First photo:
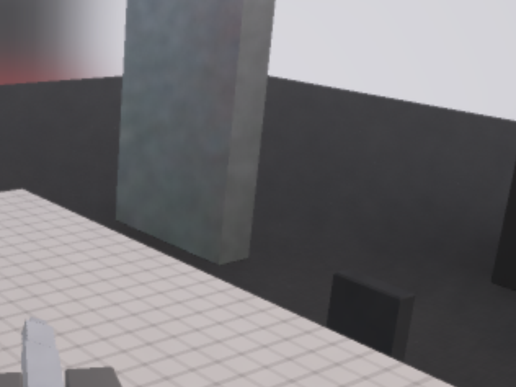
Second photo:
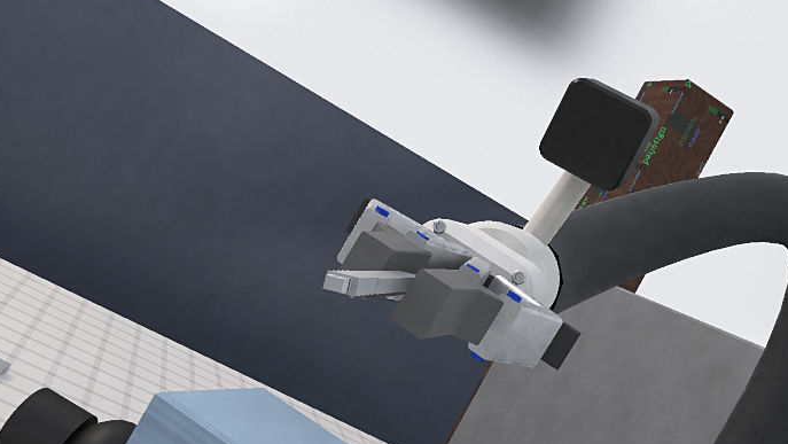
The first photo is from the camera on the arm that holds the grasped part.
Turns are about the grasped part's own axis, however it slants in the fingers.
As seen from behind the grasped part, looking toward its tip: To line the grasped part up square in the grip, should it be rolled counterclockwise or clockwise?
counterclockwise

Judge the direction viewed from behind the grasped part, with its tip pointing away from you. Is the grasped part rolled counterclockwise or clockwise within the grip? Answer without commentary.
clockwise

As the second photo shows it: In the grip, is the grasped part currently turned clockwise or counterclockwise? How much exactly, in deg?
19° counterclockwise

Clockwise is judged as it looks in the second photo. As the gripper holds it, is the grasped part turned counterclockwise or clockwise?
counterclockwise
